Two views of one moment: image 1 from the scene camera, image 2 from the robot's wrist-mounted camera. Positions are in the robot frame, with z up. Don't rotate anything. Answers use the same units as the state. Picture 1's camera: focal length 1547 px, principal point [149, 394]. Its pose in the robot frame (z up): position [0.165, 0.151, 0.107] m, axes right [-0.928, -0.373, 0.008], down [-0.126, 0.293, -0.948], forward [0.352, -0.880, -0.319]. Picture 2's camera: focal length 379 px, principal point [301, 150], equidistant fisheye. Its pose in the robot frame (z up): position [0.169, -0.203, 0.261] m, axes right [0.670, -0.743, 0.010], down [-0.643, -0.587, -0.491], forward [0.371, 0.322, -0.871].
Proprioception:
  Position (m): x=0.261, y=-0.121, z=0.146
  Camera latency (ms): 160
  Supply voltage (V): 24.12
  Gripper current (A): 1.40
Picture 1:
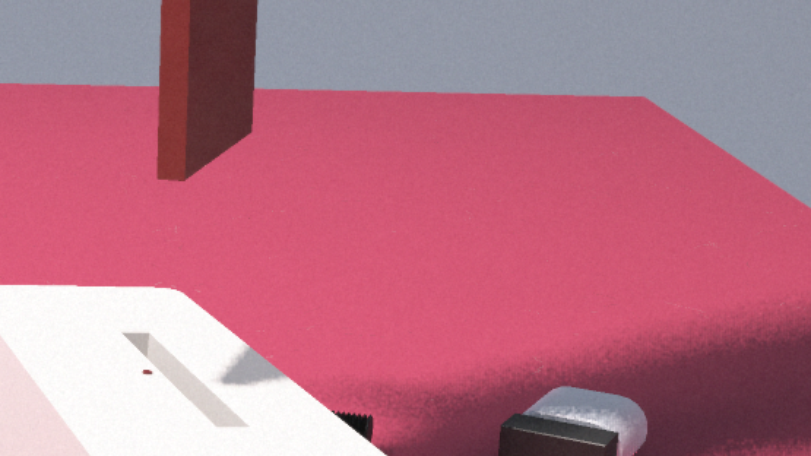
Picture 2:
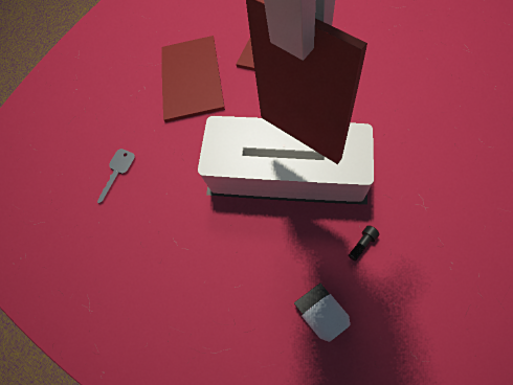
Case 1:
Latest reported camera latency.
160 ms
